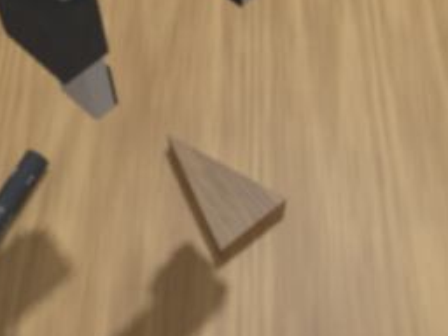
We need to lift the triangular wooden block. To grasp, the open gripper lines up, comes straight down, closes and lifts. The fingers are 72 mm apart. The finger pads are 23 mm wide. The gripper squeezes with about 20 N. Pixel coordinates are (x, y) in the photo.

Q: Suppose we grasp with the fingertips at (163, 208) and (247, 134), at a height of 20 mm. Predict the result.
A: A finger catches its edge, and pushes it aside.
